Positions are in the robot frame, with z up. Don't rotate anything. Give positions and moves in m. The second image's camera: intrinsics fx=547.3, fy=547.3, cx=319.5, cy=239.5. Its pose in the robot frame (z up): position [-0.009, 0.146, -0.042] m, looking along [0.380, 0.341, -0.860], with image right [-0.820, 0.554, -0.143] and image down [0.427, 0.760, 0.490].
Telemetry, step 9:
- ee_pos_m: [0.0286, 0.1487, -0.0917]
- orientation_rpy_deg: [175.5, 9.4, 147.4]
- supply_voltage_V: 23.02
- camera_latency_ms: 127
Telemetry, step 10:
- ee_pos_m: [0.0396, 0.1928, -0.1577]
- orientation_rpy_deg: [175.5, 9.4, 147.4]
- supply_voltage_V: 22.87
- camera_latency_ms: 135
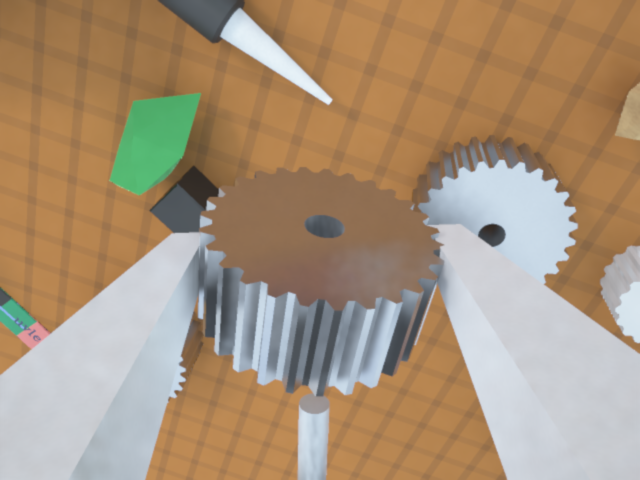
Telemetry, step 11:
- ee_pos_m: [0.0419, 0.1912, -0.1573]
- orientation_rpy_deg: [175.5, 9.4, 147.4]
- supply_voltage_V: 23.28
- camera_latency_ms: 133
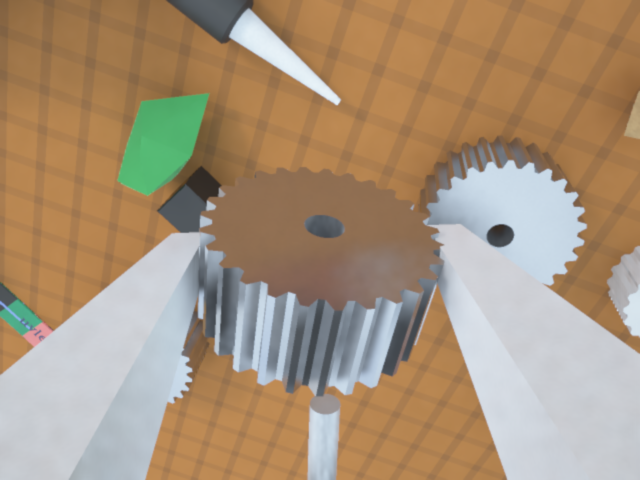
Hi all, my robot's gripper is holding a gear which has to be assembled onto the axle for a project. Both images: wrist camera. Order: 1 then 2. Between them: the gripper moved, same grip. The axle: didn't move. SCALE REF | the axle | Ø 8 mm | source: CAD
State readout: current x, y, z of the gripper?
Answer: [0.0419, 0.1912, -0.1573]
